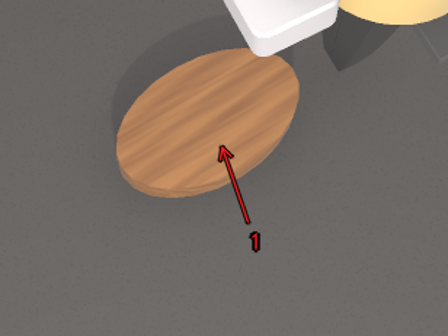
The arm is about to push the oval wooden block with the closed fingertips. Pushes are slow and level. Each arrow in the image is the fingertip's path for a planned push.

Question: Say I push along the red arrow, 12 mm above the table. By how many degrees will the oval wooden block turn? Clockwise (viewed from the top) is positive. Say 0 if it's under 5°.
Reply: 0
